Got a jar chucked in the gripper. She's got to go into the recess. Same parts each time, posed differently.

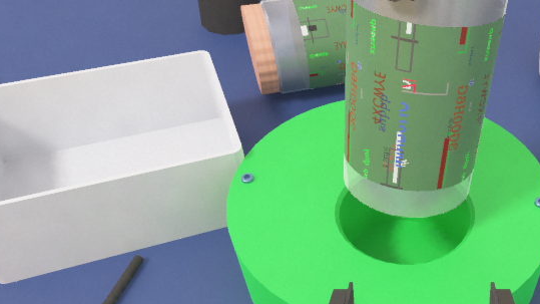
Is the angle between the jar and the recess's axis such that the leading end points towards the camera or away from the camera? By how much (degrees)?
9° towards
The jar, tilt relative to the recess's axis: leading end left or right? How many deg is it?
4° left
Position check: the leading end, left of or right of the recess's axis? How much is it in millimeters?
0.3 mm right
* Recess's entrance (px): (405, 210)
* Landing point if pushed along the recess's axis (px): (406, 204)
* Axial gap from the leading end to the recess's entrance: 15.3 mm

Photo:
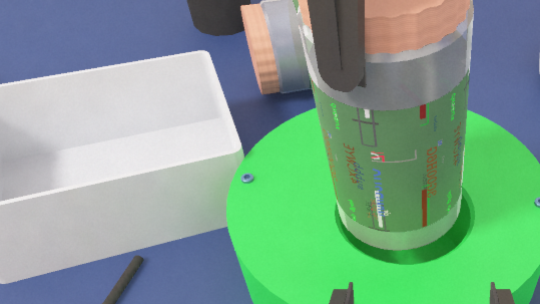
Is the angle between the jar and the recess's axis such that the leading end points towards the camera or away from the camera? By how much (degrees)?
4° away
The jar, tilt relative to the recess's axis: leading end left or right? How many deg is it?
3° right
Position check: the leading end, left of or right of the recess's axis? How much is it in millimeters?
2.8 mm left
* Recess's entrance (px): (405, 210)
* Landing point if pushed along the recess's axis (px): (399, 207)
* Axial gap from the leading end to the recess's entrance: 2.9 mm

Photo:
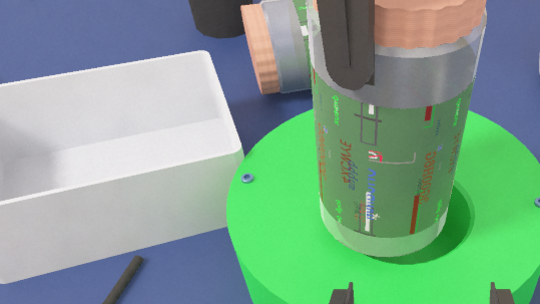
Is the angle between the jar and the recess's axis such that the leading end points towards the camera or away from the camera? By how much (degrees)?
2° away
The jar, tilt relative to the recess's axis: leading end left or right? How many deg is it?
3° left
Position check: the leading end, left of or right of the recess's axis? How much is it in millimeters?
10.5 mm left
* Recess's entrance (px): (405, 210)
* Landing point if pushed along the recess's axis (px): (383, 218)
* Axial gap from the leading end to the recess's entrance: 5.8 mm

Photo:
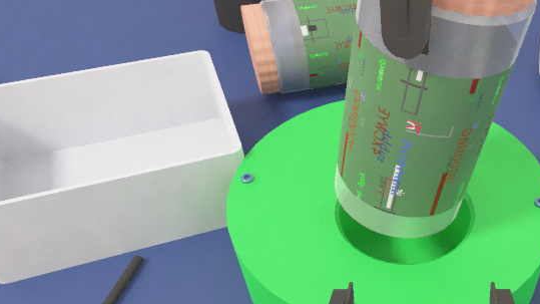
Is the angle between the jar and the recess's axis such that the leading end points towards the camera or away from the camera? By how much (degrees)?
0°
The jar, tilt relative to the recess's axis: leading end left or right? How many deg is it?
10° left
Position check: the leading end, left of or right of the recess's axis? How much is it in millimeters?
3.9 mm left
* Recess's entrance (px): (405, 210)
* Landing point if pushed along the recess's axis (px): (397, 211)
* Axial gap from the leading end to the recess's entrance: 12.8 mm

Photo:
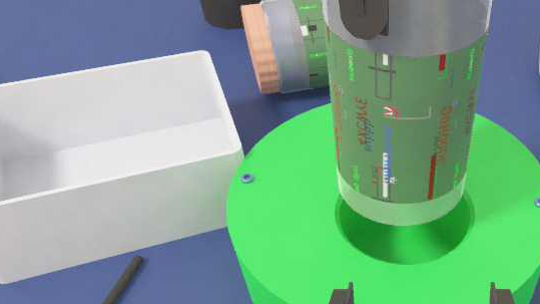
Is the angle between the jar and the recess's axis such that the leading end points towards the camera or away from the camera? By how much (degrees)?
1° towards
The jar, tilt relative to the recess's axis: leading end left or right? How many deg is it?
0°
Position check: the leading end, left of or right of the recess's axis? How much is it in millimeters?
2.3 mm left
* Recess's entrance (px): (405, 210)
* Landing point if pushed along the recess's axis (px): (400, 204)
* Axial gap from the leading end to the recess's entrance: 14.5 mm
